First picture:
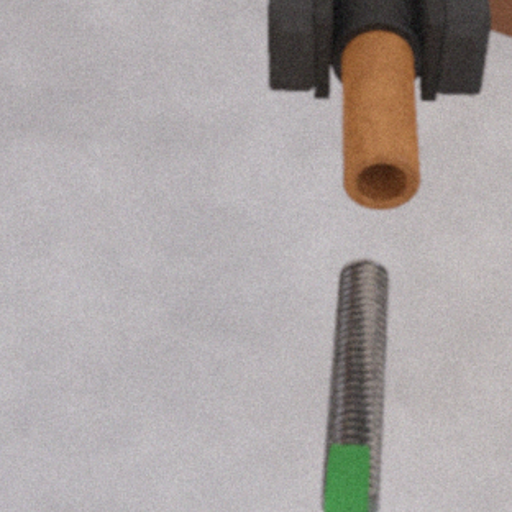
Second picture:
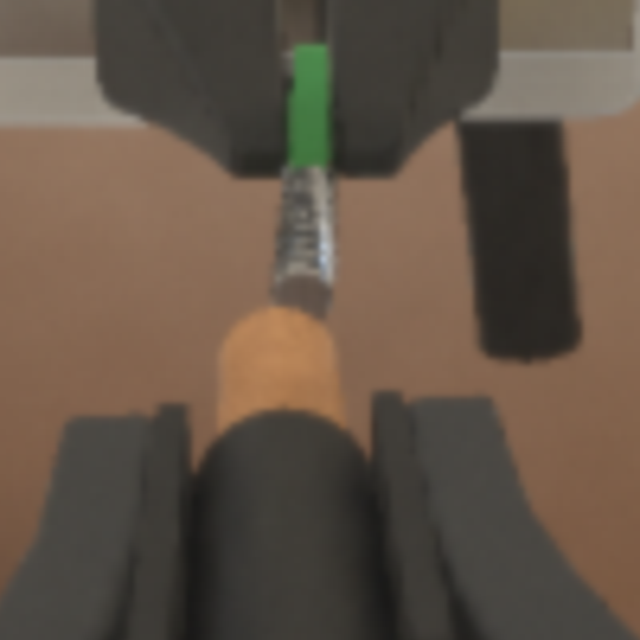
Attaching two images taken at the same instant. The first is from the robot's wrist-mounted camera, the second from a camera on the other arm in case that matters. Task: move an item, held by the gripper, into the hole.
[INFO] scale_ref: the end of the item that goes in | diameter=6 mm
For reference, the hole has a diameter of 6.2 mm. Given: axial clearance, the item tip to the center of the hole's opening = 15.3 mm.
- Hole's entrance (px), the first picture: [381, 184]
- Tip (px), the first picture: [364, 276]
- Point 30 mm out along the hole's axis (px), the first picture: [388, 375]
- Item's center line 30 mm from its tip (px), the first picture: [351, 483]
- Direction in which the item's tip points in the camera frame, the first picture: [0.06, -0.75, 0.66]
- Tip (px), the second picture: [301, 298]
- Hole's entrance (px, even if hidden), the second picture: [278, 360]
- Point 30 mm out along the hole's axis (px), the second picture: [273, 248]
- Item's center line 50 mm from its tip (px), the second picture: [313, 129]
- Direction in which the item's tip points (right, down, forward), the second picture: [0.02, 0.38, -0.92]
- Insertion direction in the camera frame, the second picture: [0.08, 0.32, -0.95]
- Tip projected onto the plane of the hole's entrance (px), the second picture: [307, 360]
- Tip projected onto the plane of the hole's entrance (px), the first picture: [362, 184]

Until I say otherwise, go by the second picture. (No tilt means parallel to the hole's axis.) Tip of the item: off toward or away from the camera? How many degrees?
Away, 4°

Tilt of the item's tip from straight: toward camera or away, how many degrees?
Away, 4°

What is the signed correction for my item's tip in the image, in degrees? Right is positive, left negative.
4°

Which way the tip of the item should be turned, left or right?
It should be turned to the right.
